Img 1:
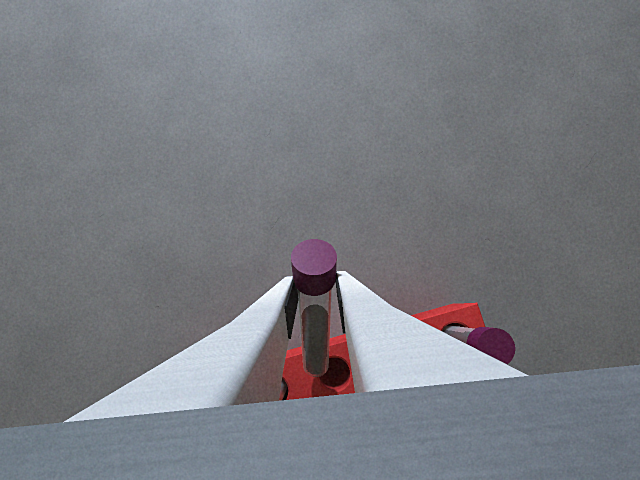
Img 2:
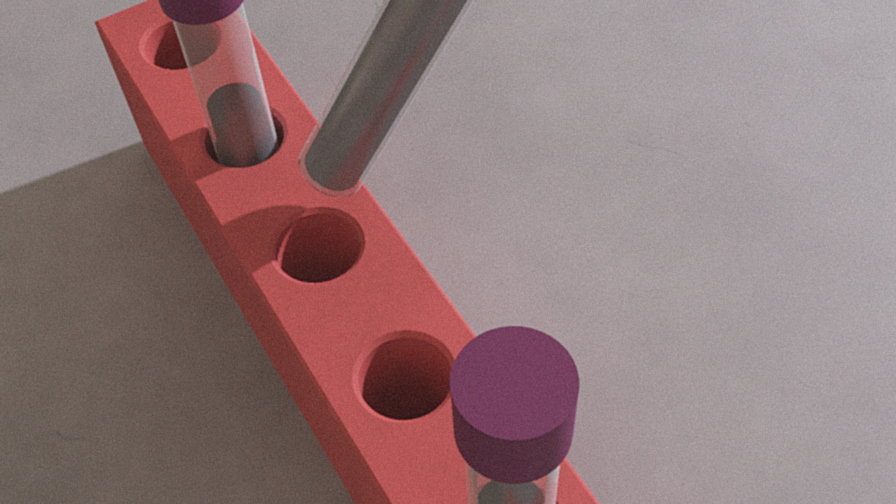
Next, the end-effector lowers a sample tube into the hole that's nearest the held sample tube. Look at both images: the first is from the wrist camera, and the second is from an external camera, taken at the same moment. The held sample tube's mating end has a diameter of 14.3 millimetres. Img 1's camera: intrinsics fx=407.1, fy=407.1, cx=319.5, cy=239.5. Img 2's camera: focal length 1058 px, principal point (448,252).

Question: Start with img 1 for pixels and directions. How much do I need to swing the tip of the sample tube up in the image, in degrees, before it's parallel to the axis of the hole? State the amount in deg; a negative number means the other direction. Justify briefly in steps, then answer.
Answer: Tip at (315,365)
50 mm back along its center line: (315,320)
If it were straight, that would be at (314,380)
The difference has a component of 58.6 px up in the image
At about 2.3 px/mm, that's 58.6 / 2.3 = 25.5 mm
Its back end leans asin(25.5 / 50) = 31° that way, so its tip points down in the image
Answer: 31

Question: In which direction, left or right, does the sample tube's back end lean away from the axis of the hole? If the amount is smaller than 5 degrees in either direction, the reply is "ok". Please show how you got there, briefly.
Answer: Tip at (315,365)
50 mm back along its center line: (315,320)
If it were straight, that would be at (314,380)
The difference has a component of 0.1 px right
At about 2.23 px/mm, that's 0.1 / 2.23 = 0.0 mm
Its back end leans asin(0.0 / 50) = 0° that way
Answer: ok

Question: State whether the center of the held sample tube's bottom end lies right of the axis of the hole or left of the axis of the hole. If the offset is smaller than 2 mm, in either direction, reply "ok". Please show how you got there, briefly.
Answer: Tip at (315,365), hole at (334,373)
Gap along the axis ≈ 8.7 mm
Pushed straight in, it lands at (315,363)
Its miss has a component of 18.5 px left
Scale that way ≈ 1.74 px/mm
Offset = 18.5 / 1.74 = 10.6 mm
Answer: left

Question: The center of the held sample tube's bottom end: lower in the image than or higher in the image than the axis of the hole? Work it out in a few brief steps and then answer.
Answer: Tip at (315,365), hole at (334,373)
Gap along the axis ≈ 8.7 mm
Pushed straight in, it lands at (315,363)
Its miss has a component of 10.5 px up in the image
Scale that way ≈ 1.8 px/mm
Offset = 10.5 / 1.8 = 5.8 mm
Answer: higher
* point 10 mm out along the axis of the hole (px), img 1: (335,376)
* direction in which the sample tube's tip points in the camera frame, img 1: [0.00, 0.65, 0.76]
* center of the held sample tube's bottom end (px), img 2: (328,174)
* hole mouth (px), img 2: (317,244)
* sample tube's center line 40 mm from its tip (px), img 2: (411,29)
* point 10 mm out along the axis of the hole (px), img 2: (310,215)
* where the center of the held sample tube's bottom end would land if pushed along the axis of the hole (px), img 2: (333,200)

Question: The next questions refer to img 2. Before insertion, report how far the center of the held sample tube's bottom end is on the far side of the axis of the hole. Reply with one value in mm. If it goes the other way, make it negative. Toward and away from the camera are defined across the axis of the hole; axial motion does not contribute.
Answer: 10.9

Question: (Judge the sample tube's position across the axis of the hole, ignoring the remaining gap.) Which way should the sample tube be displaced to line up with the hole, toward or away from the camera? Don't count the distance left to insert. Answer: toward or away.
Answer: toward

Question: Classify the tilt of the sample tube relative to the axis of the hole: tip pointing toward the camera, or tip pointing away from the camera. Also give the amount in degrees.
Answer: toward, 1 degree

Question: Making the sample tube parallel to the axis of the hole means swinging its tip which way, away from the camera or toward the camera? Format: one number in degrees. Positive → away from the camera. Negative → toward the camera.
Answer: 1

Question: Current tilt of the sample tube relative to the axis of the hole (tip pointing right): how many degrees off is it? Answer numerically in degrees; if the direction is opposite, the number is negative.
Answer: -31

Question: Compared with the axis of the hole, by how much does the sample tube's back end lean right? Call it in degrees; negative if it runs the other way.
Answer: 31
